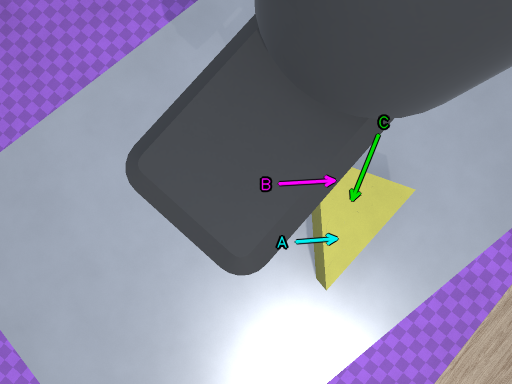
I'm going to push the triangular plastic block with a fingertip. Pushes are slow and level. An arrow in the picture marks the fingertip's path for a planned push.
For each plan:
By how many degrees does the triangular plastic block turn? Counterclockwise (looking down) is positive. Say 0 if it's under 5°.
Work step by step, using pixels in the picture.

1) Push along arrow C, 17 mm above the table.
Center of mass: (345, 210)
Path: (378, 135) to (352, 199)
Looking along the push, its line passes 2 mm left of the center of mass.
That leaves almost no lever to turn it.
Answer: 0
